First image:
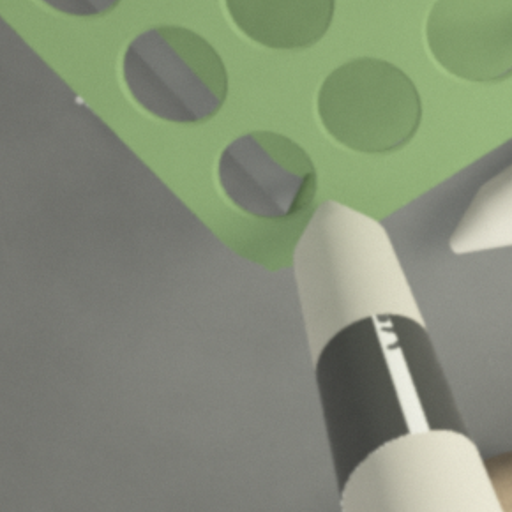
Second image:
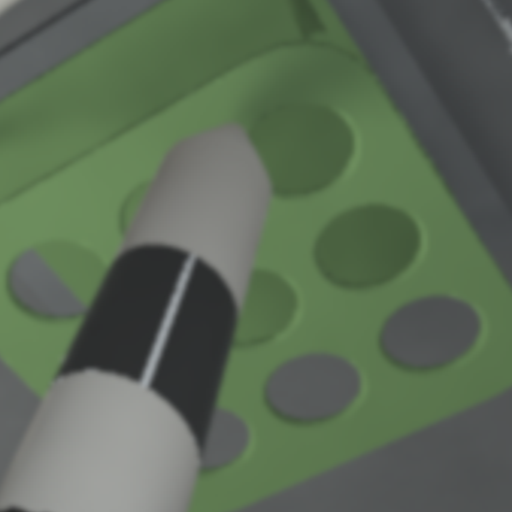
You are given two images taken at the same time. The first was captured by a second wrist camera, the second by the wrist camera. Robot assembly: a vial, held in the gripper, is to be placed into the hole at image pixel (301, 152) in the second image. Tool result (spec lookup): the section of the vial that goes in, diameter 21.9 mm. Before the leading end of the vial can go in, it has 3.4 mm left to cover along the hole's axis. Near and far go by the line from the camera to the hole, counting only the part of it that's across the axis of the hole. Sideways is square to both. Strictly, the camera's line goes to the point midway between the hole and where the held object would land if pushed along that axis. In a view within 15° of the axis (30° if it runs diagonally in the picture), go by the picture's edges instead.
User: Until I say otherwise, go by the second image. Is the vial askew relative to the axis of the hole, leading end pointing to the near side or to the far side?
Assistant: far side

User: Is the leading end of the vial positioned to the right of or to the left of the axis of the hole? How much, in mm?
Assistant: left, 12.5 mm

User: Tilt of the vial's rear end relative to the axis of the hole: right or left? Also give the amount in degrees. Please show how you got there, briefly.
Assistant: Leading end at [233, 133]
50 mm back along its center line: [175, 285]
If it were straight, that would be at [284, 310]
The difference has a component of 94.7 px left
At about 6.15 px/mm, that's 94.7 / 6.15 = 15.4 mm
Its rear end leans asin(15.4 / 50) = 18° that way, so its leading end points right
So: left, 18°

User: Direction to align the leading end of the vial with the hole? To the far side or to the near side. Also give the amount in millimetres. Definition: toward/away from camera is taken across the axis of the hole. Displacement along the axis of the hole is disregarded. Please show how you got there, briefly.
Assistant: The second image: leading end at [233, 133], hole at [301, 152]
The first image: leading end at [328, 209], hole at [264, 178]
Let g be the gap along the axis, d the offset away from the second image's camera, and s the offset to the right in the second image
s ≈ -12.5 mm
In the second image it looks -8.2 mm out along the axis: 0.61 g + 0.79 d + 0.04 s = -8.2
In the first image it looks -0.5 mm out along the axis: 0.54 g - 0.5 d + 0.68 s = -0.5
Solving: g = 3.4 mm, d = -12.4 mm
So: far side, 12.4 mm

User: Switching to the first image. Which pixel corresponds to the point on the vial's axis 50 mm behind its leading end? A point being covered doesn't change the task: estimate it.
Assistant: [370, 346]

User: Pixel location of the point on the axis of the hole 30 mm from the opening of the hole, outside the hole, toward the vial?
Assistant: [224, 245]

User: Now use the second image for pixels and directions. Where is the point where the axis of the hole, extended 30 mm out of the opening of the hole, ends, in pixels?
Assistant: [339, 245]

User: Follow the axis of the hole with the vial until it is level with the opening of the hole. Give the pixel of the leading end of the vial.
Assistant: [230, 124]

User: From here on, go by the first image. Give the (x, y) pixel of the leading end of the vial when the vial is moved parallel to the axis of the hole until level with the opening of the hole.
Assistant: [331, 202]

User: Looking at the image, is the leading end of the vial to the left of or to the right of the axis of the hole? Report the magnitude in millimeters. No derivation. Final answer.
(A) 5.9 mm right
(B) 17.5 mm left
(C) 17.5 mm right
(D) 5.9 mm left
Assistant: C

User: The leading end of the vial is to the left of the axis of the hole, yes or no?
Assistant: no
